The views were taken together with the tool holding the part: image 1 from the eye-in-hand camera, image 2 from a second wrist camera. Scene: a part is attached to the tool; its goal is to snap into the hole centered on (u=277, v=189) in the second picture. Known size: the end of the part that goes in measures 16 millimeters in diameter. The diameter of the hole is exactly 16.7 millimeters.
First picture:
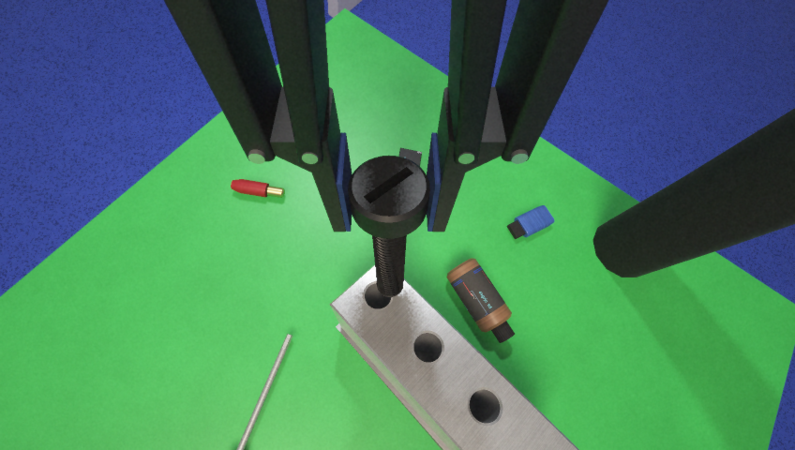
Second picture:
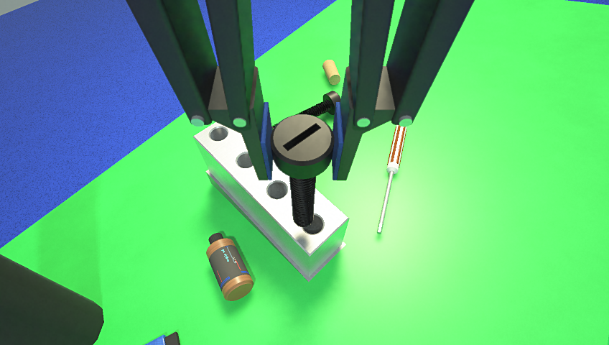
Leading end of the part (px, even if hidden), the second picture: [303, 217]
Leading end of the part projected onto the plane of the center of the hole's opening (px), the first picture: [390, 292]
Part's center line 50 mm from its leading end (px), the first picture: [389, 246]
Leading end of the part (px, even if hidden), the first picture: [390, 284]
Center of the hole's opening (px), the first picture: [428, 347]
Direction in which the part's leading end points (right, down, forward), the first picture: [0.00, 0.51, 0.86]
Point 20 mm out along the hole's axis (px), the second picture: [275, 177]
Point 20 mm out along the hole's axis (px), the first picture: [431, 340]
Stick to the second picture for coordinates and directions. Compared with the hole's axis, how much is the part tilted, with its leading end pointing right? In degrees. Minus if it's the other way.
0
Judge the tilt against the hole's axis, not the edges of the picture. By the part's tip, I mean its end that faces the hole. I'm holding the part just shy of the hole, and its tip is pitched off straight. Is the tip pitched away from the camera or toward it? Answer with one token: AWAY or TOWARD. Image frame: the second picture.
AWAY
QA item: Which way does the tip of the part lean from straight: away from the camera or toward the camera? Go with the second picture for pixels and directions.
The tip leans 2° away from the camera.
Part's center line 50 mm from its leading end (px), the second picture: [302, 186]
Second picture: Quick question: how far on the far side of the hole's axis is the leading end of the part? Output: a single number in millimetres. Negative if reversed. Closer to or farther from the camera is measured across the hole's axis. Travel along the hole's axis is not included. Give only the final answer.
-35
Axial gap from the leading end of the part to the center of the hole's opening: 15 mm
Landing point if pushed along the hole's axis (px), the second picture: [303, 225]
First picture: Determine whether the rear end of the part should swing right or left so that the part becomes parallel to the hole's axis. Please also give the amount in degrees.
0°
